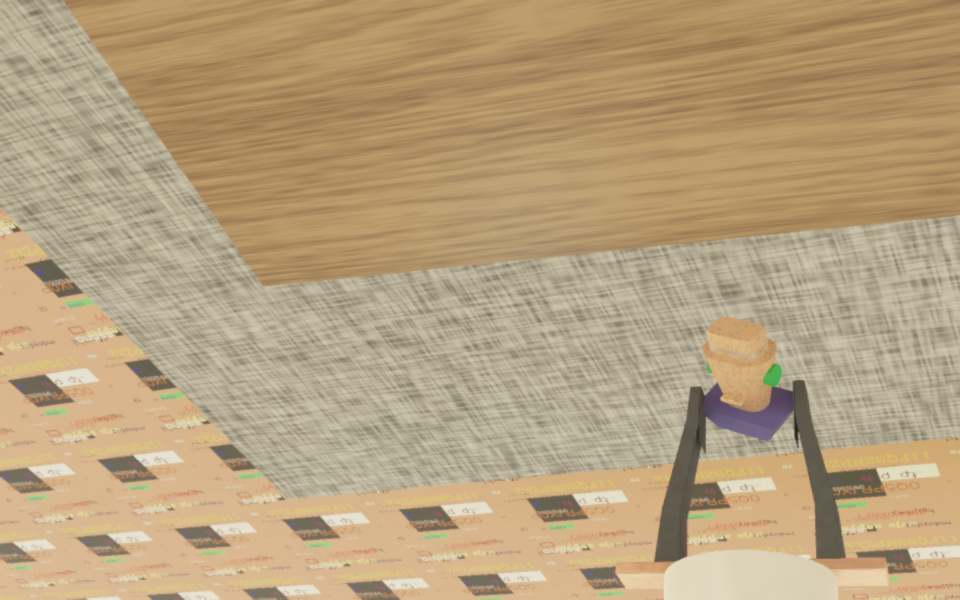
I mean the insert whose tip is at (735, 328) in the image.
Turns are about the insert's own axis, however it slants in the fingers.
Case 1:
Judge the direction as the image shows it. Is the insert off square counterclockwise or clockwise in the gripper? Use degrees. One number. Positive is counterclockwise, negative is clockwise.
-27.3
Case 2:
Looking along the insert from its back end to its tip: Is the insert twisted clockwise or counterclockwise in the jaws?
counterclockwise
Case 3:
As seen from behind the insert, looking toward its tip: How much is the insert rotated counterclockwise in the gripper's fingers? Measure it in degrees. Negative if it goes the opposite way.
27.3
